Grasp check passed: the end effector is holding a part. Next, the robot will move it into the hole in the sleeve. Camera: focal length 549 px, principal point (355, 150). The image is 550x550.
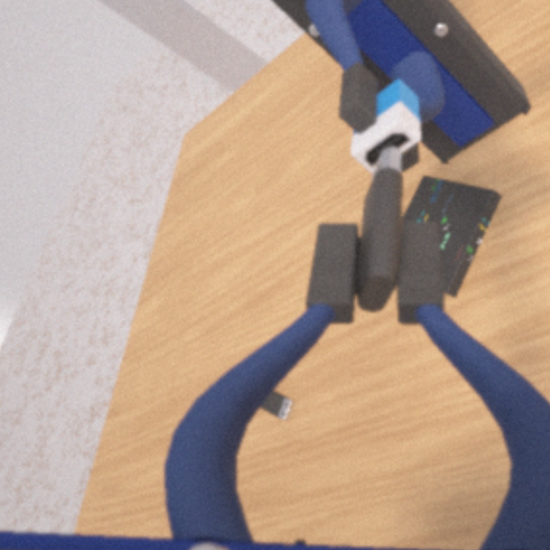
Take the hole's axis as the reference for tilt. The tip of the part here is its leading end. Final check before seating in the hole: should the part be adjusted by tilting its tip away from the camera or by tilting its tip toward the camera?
It should be adjusted by tilting its tip 4° away from the camera.
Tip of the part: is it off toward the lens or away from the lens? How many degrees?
Toward the lens, 4°
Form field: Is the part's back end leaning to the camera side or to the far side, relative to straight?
The back end leans 4° to the far side.
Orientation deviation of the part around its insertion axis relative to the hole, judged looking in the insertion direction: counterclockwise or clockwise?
counterclockwise
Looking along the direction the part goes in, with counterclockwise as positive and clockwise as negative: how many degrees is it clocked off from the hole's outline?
31°
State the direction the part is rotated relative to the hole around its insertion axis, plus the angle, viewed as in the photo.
counterclockwise, 31°
